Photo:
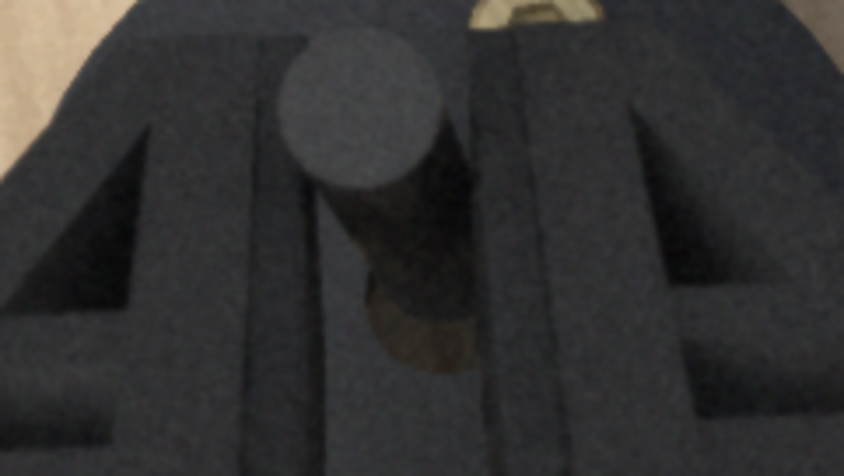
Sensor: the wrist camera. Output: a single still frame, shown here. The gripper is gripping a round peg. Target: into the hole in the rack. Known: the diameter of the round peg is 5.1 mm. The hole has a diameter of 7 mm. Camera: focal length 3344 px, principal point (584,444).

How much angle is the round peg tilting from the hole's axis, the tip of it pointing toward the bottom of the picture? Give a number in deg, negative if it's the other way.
-4
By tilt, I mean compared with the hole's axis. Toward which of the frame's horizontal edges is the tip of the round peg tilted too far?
Toward the top edge
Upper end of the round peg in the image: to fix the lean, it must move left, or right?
right
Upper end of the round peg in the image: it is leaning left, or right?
left
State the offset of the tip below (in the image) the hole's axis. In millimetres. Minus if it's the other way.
0.6
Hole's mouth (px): (444,296)
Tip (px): (440,262)
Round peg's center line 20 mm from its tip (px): (397,180)
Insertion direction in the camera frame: [-0.05, 0.16, 0.99]
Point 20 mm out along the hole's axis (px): (446,188)
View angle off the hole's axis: 12 degrees
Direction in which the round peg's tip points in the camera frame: [0.03, 0.09, 1.00]
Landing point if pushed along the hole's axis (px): (439,309)
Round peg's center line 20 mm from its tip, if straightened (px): (442,139)
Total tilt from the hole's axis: 6 degrees
